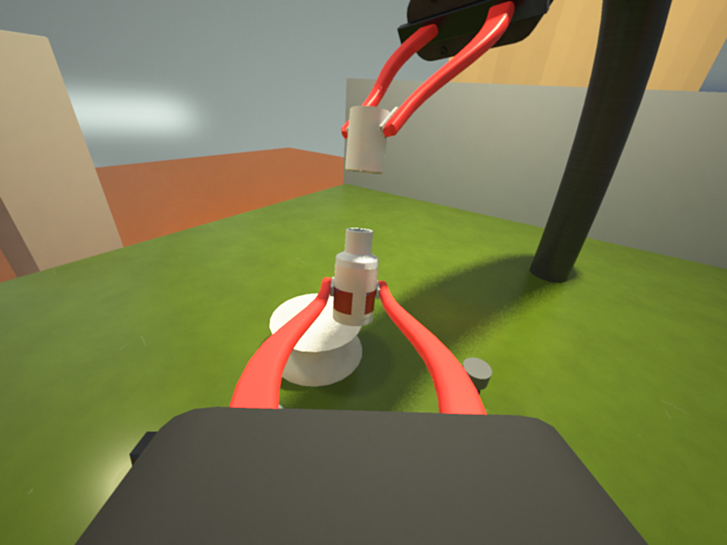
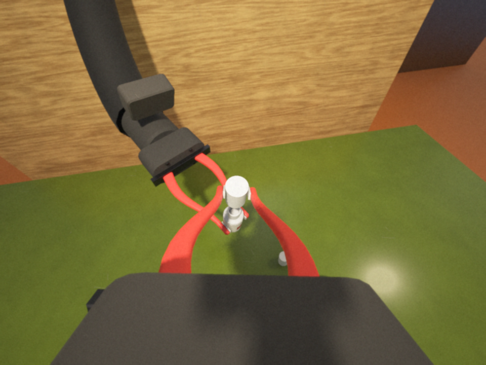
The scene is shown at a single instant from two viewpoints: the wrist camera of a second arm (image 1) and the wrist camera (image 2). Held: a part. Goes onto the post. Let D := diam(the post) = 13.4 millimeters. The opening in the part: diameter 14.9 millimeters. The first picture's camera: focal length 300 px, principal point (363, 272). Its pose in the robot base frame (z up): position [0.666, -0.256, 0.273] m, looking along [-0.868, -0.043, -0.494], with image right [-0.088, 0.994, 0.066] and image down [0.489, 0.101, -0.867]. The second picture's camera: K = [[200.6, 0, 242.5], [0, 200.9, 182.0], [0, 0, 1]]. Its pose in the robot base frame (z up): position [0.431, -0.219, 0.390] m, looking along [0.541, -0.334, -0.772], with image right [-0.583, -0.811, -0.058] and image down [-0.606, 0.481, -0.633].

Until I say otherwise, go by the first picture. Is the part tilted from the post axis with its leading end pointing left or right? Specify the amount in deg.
Left, 1°
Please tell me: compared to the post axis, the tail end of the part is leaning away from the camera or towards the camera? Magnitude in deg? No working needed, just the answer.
0°
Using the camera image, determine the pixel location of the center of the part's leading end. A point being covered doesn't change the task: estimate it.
(364, 171)
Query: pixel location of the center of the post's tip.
(359, 230)
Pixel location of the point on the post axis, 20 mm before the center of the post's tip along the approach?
(363, 188)
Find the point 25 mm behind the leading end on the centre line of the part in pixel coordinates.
(370, 113)
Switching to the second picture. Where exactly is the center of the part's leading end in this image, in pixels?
(235, 198)
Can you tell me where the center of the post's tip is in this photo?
(234, 209)
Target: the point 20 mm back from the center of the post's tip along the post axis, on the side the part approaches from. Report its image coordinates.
(235, 202)
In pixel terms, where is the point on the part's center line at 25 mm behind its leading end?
(236, 186)
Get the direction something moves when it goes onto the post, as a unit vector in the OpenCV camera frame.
[-0.09, 0.47, 0.88]
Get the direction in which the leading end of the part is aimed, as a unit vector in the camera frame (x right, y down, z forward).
[-0.08, 0.45, 0.89]
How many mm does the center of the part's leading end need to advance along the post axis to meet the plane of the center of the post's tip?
27 mm
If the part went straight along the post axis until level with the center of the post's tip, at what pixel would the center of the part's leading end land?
(234, 209)
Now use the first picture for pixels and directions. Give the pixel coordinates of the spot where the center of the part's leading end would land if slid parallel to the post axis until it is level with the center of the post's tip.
(359, 230)
